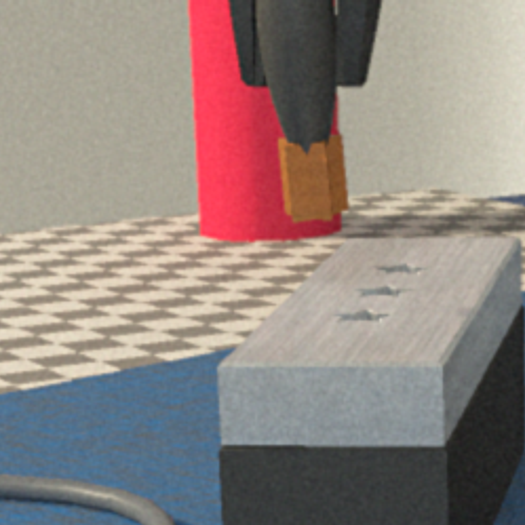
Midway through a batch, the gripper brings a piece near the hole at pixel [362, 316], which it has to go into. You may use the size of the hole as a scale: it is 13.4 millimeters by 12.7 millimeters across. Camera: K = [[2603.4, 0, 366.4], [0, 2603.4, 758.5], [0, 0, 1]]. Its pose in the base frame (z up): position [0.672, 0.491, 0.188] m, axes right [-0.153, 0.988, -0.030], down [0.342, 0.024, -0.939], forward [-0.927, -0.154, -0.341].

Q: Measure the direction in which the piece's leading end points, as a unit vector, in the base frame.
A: [-0.10, 0.04, -0.99]
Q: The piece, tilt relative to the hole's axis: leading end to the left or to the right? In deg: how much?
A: right, 4 deg
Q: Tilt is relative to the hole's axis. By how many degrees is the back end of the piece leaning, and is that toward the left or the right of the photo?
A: 4°, toward the left.
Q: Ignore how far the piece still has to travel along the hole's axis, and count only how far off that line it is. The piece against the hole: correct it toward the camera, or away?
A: toward the camera
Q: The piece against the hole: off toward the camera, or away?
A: away
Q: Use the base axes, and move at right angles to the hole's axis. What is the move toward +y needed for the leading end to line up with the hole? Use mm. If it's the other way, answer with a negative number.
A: 9.8
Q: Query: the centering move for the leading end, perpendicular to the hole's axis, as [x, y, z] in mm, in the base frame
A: [6.9, 9.8, 0.0]
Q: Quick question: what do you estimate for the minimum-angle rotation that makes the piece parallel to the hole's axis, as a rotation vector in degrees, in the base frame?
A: [-3, -6, 0]
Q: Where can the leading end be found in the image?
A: (316, 214)
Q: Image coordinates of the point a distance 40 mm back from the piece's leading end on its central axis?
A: (295, 8)
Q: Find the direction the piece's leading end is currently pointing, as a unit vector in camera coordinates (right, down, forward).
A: [0.09, 0.90, 0.43]
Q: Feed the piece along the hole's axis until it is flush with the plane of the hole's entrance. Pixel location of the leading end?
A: (319, 309)
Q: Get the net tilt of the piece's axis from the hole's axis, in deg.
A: 6 deg
